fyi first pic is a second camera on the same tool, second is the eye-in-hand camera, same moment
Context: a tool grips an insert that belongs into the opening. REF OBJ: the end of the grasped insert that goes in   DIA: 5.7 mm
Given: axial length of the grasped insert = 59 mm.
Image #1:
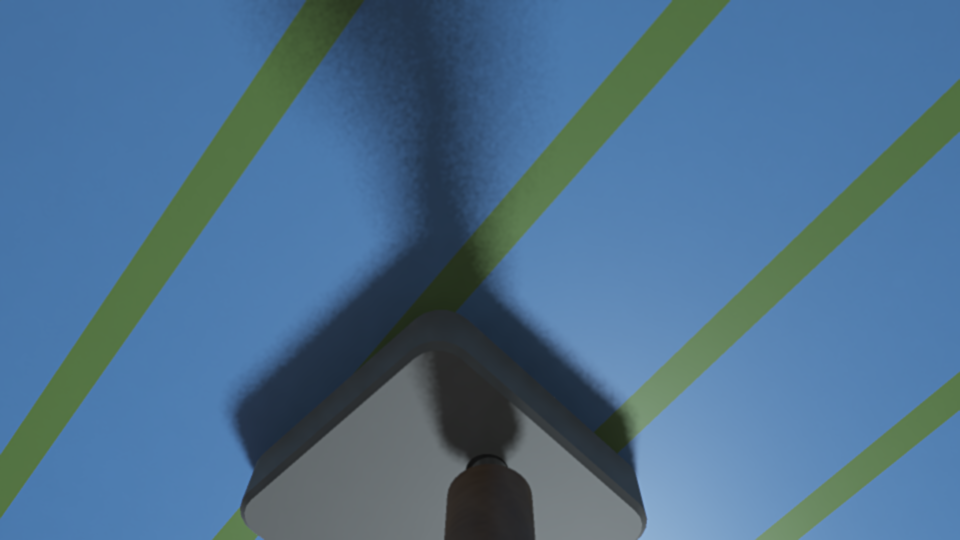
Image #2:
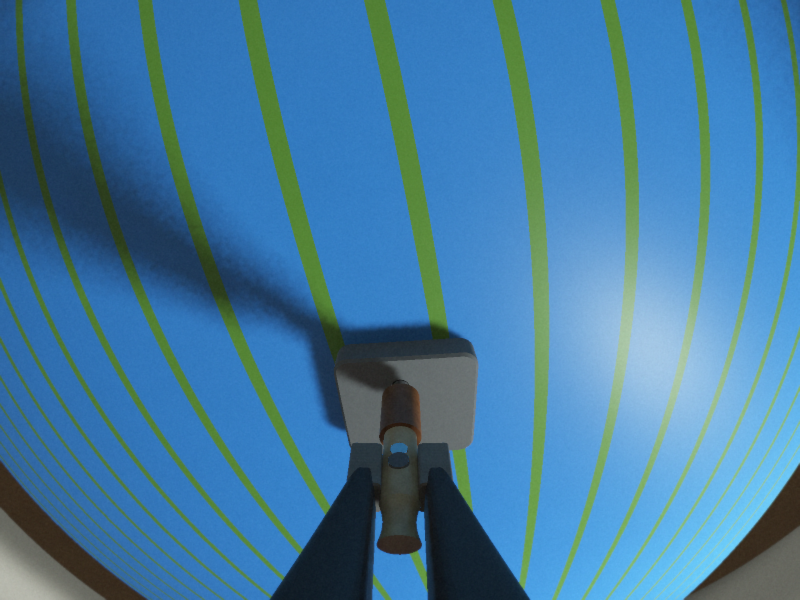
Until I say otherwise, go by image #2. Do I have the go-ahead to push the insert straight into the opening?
Yes. It's lined up and straight, so push it straight in.
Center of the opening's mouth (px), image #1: (487,471)
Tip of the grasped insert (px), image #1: (489,472)
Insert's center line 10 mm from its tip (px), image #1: (489,518)
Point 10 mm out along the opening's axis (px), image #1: (487,517)
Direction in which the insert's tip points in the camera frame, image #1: [0.01, -0.42, 0.91]
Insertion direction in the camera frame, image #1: [0.01, -0.43, 0.91]
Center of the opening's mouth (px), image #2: (400,387)
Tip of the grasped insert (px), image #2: (400,386)
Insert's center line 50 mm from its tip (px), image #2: (399,512)
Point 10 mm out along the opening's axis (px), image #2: (400,406)
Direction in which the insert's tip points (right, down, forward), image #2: [0.01, -0.42, 0.91]
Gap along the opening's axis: 0 mm
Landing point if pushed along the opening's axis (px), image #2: (400,386)
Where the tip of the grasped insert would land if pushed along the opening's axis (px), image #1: (489,471)
